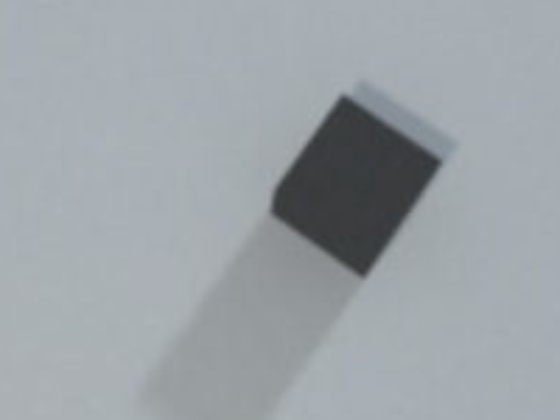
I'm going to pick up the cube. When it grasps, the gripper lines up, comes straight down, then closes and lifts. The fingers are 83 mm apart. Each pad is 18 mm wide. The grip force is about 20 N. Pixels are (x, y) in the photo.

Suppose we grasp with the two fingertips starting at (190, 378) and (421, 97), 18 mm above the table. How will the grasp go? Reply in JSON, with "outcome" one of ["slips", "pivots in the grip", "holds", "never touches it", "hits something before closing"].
{"outcome": "holds"}
